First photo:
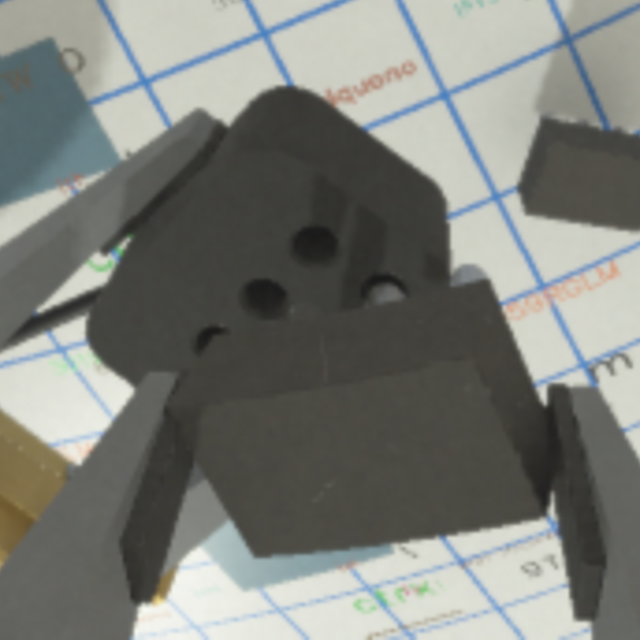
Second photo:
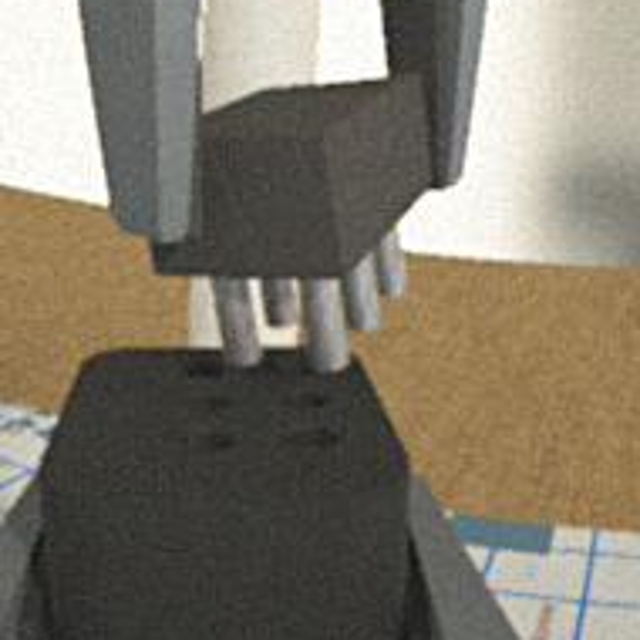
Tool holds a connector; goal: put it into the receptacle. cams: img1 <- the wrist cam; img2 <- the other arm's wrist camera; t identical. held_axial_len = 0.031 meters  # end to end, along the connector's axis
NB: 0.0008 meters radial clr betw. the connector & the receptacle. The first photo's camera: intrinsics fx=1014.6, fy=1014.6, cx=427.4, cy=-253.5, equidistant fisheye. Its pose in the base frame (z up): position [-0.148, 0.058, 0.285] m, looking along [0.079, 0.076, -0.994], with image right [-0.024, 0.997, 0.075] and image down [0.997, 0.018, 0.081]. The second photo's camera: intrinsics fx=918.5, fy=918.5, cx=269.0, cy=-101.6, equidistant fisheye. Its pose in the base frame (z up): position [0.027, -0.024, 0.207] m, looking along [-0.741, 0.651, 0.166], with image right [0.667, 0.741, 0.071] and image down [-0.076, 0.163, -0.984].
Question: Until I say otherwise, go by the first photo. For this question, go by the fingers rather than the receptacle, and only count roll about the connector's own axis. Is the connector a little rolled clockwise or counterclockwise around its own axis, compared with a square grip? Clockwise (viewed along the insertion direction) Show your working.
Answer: Across its leading end, its midline runs from [312, 350] to [496, 311]
Square in the fingers, that would run from [305, 321] to [501, 341]
So it's rolled about 22° counterclockwise
Final answer: counterclockwise
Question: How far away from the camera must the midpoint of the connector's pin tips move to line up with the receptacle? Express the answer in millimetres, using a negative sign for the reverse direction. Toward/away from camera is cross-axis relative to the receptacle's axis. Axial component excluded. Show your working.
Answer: The first photo: leading end at [401, 333], receptacle at [297, 321]
The second photo: leading end at [322, 323], receptacle at [253, 398]
Let g be the gap along the axis, d the offset away from the first photo's camera, and s the offset to the right in the first photo
s ≈ 14.6 mm
In the first photo it looks -0.9 mm out along the axis: 0.57 g + 0.82 d - 0.07 s = -0.9
In the second photo it looks 10.3 mm out along the axis: 0.93 g - 0.3 d + 0.22 s = 10.3
Solving: g = 6.3 mm, d = -4.2 mm
Final answer: +4.2
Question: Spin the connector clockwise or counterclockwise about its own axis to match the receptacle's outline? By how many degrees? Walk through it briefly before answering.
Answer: Across its leading end, its midline runs from [312, 350] to [496, 311]
Matched to the receptacle, that would run from [341, 385] to [466, 274]
So it's rolled about 29° clockwise
Final answer: counterclockwise, 29 deg
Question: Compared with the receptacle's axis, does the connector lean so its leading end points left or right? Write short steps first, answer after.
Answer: Leading end at [401, 333]
30 mm back along its center line: [355, 465]
If it were straight, that would be at [399, 474]
The difference has a component of 44.4 px left
At about 9.01 px/mm, that's 44.4 / 9.01 = 4.9 mm
Its tail end leans asin(4.9 / 30) = 9° that way, so its leading end points right
Final answer: right
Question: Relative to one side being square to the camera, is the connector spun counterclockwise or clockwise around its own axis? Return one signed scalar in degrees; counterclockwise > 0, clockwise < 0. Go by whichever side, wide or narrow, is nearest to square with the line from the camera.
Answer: +36
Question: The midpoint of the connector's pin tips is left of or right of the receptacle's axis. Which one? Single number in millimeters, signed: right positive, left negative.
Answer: +14.6
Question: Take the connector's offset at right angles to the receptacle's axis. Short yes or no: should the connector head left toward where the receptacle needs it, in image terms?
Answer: Yes
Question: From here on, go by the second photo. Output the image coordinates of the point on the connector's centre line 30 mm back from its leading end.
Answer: [289, 113]
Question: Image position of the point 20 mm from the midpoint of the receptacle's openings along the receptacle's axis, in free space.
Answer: [251, 248]
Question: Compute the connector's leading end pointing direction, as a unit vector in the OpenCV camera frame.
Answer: [0.15, 0.99, -0.08]
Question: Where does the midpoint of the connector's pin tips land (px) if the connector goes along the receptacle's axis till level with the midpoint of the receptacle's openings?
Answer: [322, 365]
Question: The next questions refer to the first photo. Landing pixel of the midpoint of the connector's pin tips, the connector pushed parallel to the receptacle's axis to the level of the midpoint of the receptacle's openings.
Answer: [402, 309]
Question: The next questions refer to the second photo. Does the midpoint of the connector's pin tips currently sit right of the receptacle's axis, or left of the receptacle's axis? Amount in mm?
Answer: right, 8.9 mm
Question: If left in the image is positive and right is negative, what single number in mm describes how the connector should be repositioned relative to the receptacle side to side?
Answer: +8.9 mm
